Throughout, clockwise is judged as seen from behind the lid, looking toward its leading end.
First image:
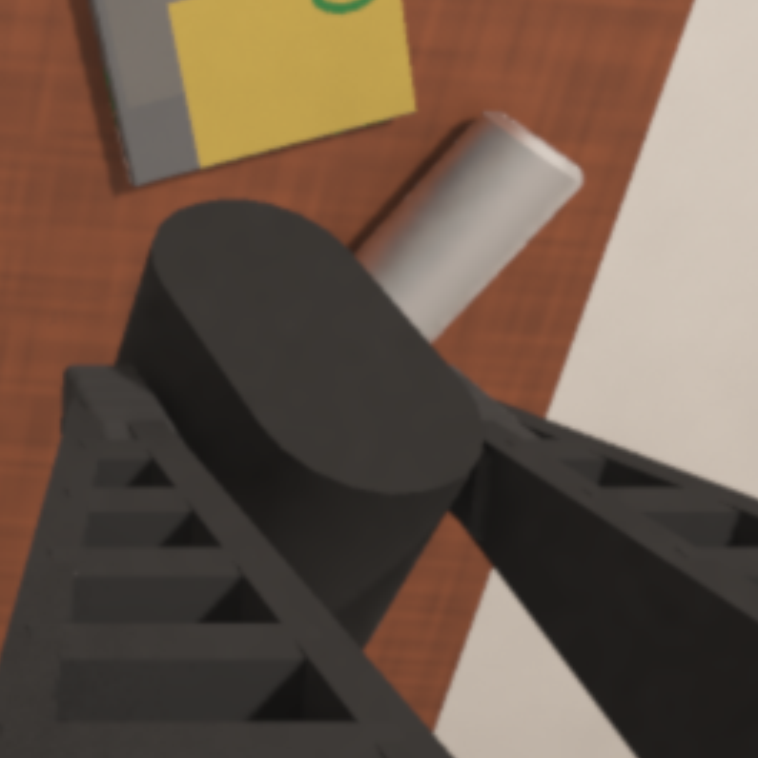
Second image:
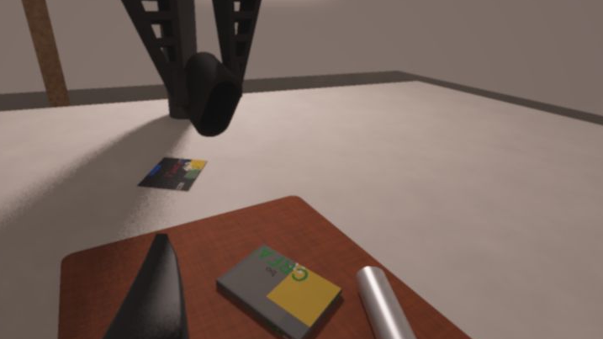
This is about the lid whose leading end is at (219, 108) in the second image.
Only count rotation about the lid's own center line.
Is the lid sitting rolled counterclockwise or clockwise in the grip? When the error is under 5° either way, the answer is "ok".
counterclockwise
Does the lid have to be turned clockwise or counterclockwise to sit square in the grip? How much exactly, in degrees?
clockwise, 16.3°
